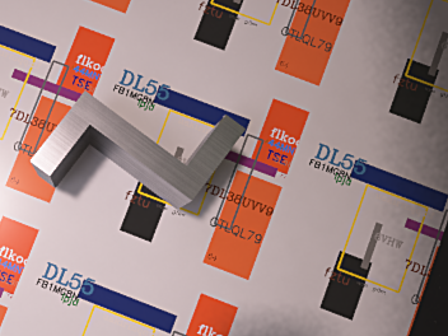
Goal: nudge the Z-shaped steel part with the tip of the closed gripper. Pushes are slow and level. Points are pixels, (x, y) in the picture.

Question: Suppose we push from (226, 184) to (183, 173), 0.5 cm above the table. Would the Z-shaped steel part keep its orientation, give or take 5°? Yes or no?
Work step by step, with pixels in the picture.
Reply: In the picture, it goes mostly left.
The center of mass is at (134, 154). Projected to the push's height, it's at (131, 160).
The push's line passes through the center of mass.
Pushing left, through the center of mass, slides it with almost no turn.
Answer: Yes
